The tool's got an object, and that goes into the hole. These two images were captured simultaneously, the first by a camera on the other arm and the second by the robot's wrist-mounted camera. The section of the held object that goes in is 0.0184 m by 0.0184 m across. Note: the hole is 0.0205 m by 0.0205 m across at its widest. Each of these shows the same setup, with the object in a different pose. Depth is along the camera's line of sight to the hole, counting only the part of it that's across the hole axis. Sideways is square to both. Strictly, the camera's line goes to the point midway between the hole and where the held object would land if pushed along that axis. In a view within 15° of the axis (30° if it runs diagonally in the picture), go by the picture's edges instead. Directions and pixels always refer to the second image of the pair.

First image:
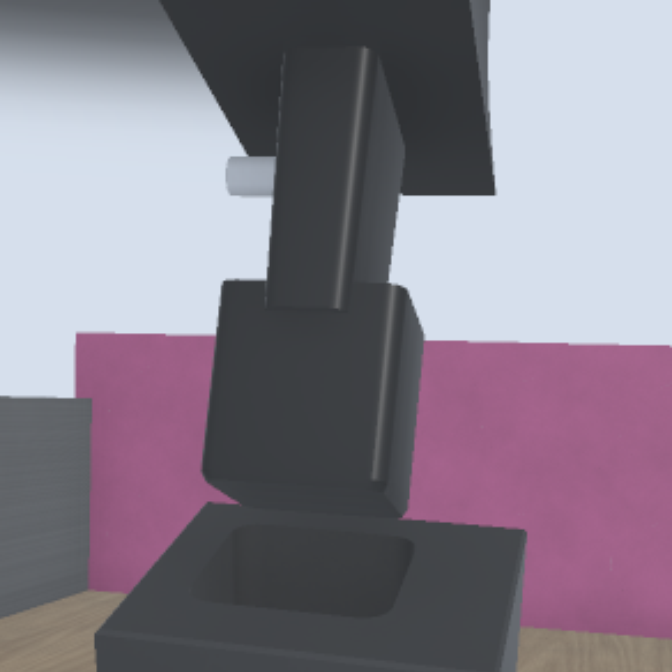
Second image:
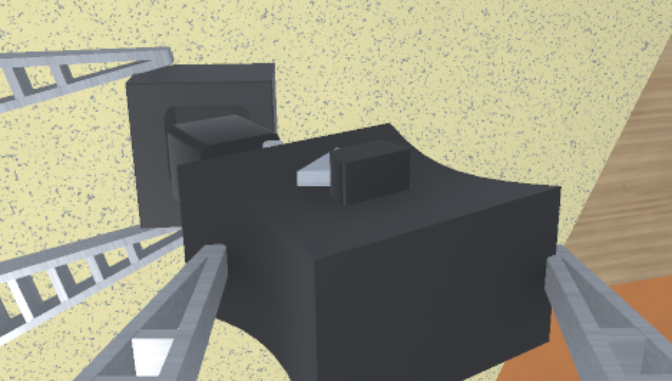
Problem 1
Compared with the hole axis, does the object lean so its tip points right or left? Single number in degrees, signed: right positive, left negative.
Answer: -28

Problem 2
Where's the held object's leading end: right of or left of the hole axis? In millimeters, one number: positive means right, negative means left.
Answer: 0.2

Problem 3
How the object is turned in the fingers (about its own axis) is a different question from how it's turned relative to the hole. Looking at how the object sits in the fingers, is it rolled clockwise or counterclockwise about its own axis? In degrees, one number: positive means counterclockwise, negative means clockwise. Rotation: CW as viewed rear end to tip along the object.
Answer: 0

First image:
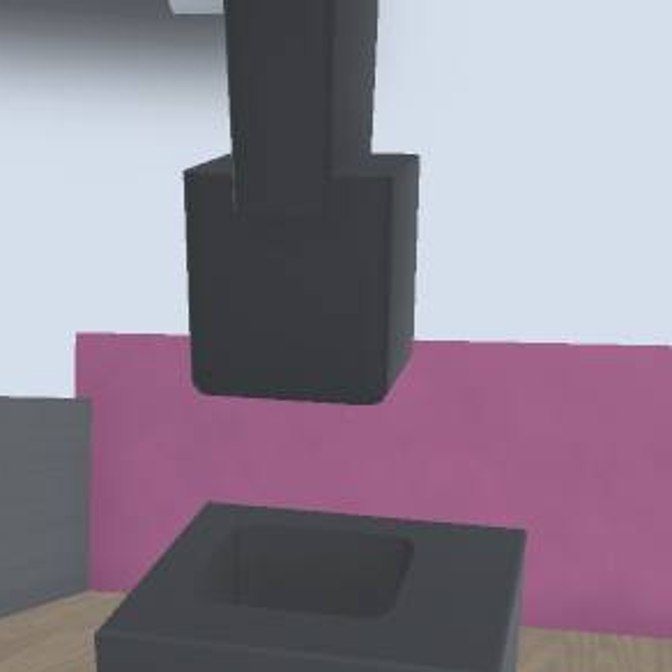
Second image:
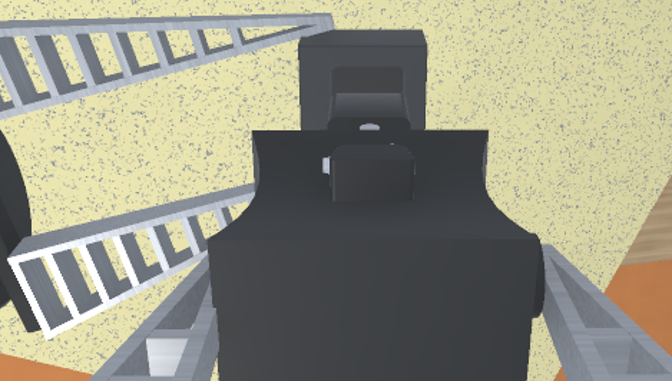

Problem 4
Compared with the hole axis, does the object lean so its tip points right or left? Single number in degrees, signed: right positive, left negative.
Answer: 0

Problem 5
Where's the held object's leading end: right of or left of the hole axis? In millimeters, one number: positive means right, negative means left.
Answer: 0.0

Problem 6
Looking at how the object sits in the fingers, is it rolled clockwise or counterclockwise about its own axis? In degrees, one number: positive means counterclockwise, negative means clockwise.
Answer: 0

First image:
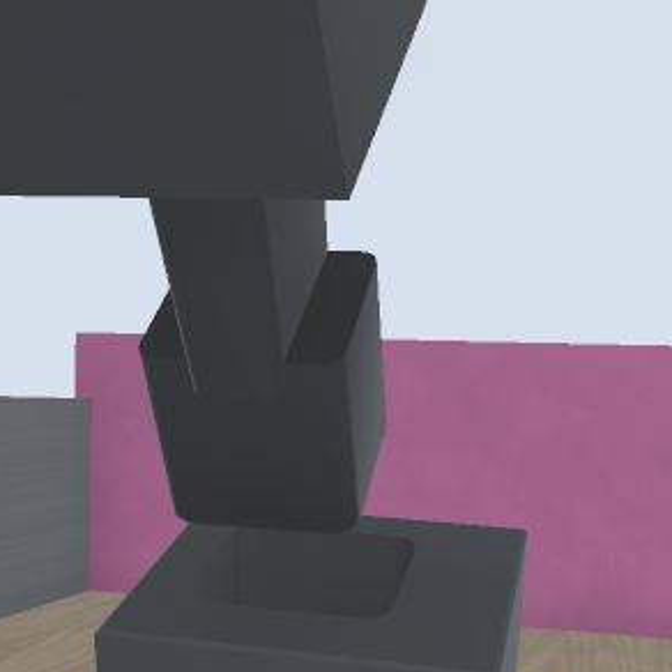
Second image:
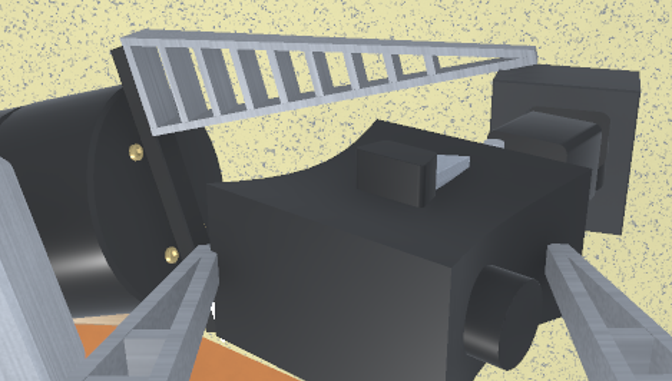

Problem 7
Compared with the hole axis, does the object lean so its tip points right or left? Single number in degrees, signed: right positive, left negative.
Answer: 20

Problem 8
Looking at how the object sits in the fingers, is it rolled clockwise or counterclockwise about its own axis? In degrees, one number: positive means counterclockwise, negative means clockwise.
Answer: -1
